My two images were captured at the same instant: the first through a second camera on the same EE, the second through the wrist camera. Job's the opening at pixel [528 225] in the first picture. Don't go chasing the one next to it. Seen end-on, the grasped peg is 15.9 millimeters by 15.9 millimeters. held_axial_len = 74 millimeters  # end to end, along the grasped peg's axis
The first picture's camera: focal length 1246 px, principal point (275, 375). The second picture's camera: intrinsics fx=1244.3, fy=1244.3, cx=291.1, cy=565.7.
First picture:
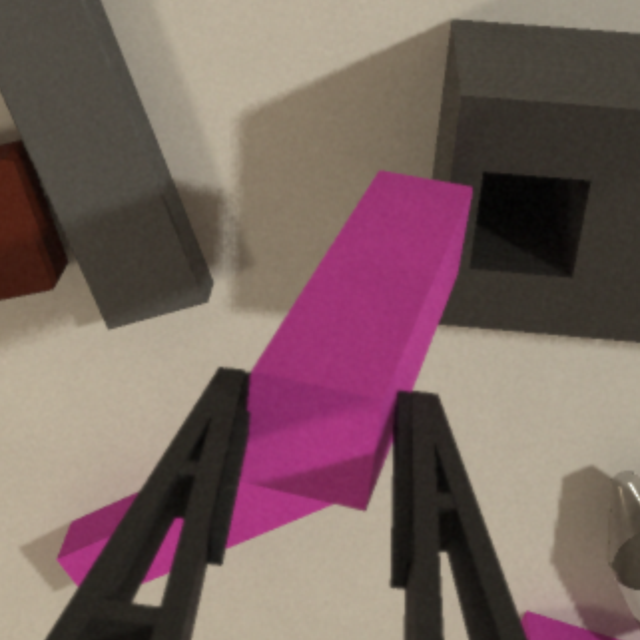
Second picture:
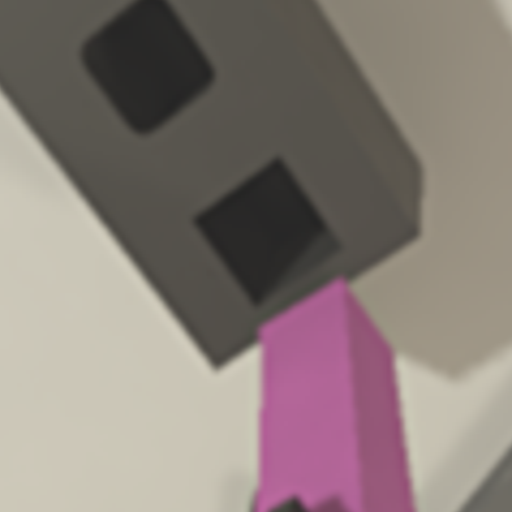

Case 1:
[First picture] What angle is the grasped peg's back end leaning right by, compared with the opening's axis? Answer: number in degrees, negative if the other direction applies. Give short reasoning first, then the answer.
Tip at (418, 222)
50 mm back along its center line: (353, 353)
If it were straight, that would be at (421, 365)
The difference has a component of 66.1 px left
At about 7.41 px/mm, that's 66.1 / 7.41 = 8.9 mm
Its back end leans asin(8.9 / 50) = 10° that way, so its tip points right
So: -10
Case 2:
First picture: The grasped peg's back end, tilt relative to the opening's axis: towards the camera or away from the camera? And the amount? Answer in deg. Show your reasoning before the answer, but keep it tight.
Tip at (418, 222)
50 mm back along its center line: (353, 353)
If it were straight, that would be at (421, 365)
The difference has a component of 17.3 px towards the camera
At about 6.52 px/mm, that's 17.3 / 6.52 = 2.7 mm
Its back end leans asin(2.7 / 50) = 3° that way, so its tip points away from the camera
So: Towards, 3 degrees
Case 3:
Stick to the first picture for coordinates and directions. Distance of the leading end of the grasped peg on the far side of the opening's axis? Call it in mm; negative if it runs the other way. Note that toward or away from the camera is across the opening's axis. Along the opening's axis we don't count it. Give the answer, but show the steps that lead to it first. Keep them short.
The first picture: tip at (418, 222), opening at (528, 225)
The second picture: tip at (328, 338), opening at (267, 234)
Let g be the gap along the axis, d the offset away from the first picture's camera, and s the offset to the right in the first picture
s ≈ -18.3 mm
In the first picture it looks -4.8 mm out along the axis: 0.4 g + 0.91 d + 0.1 s = -4.8
In the second picture it looks 11.3 mm out along the axis: 0.28 g - 0.92 d - 0.28 s = 11.3
Solving: g = 4.6 mm, d = -5.3 mm
So: -5.3
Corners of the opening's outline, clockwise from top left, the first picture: (483, 171), (591, 180), (572, 277), (469, 268)
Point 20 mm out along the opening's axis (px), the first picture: (539, 274)
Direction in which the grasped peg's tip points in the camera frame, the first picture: [0.27, -0.46, 0.85]
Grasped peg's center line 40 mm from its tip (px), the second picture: (336, 477)
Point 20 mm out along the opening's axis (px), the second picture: (252, 270)
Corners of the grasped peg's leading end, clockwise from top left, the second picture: (261, 327), (342, 277), (393, 350), (314, 396)
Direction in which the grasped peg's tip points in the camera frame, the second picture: [-0.01, -0.63, 0.78]
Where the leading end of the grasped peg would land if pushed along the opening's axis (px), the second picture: (330, 329)
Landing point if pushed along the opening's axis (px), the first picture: (418, 212)
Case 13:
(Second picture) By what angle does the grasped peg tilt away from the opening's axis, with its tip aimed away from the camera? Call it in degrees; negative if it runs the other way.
-7
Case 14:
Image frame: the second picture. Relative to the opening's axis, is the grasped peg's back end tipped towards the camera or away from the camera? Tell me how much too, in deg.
Away, 7 degrees
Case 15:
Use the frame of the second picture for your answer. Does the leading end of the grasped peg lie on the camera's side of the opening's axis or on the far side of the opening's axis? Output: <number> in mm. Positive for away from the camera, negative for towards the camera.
12.3
